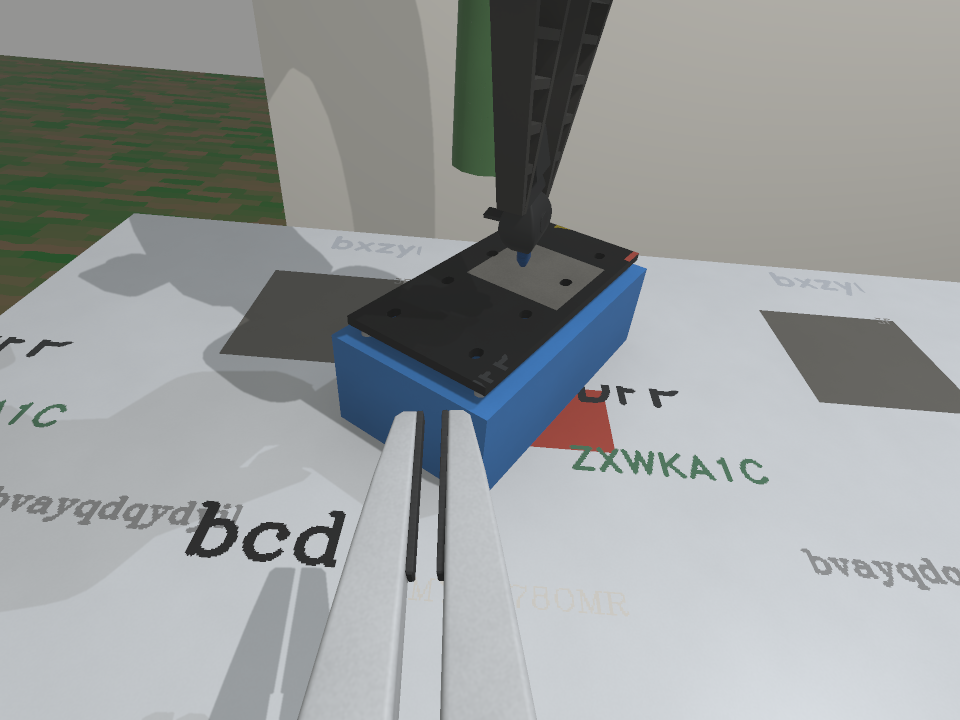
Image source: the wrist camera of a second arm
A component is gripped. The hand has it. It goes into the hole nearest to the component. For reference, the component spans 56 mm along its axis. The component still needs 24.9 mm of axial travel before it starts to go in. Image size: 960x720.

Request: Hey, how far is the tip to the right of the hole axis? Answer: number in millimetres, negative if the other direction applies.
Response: -4
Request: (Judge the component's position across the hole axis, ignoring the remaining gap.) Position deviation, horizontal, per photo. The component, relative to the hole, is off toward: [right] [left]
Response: Left
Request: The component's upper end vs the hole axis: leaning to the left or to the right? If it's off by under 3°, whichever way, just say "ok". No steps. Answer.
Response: left
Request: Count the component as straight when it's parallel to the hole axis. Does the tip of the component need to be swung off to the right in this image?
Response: No.
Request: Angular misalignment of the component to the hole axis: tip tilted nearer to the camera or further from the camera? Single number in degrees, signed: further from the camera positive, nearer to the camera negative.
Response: +10
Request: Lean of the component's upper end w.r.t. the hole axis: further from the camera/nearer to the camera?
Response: nearer
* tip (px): (523, 264)
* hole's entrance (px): (525, 314)
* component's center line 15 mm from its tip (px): (524, 232)
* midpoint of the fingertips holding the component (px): (523, 203)
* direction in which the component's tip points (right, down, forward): [0.02, 0.68, 0.73]
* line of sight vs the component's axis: 53°
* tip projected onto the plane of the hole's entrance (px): (516, 315)
